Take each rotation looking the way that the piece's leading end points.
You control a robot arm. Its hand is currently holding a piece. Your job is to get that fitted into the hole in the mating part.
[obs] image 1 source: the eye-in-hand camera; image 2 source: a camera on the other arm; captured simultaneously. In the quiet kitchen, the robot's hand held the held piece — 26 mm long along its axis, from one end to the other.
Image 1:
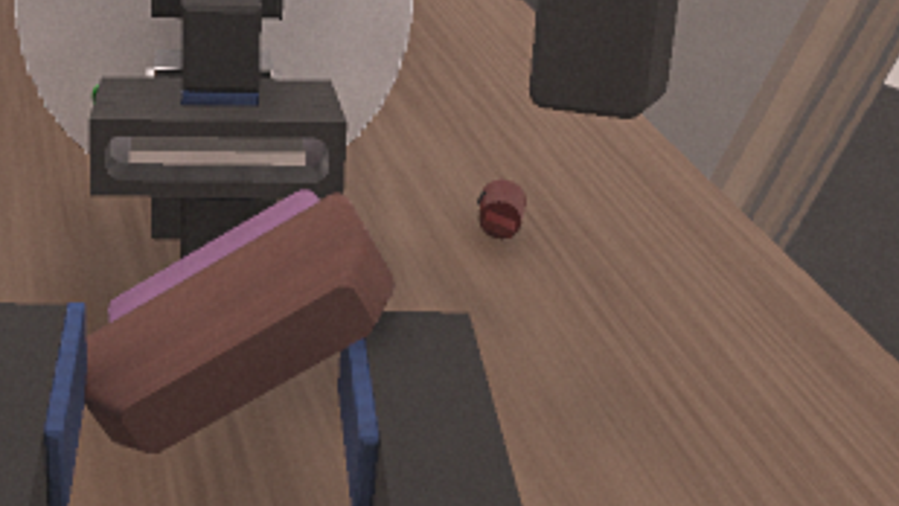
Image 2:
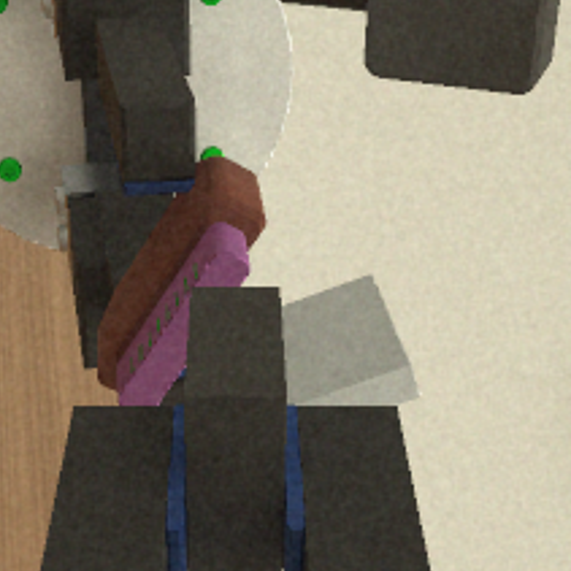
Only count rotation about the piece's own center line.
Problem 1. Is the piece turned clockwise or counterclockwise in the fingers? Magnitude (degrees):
counterclockwise, 31°

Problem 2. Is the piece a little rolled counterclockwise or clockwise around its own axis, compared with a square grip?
counterclockwise
